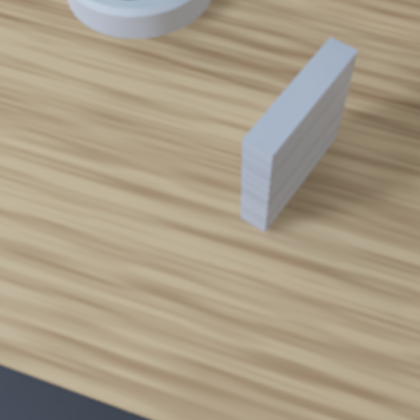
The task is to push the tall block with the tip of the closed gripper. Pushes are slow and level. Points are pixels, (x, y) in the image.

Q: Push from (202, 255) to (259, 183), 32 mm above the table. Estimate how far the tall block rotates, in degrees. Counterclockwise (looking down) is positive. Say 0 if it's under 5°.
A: 0
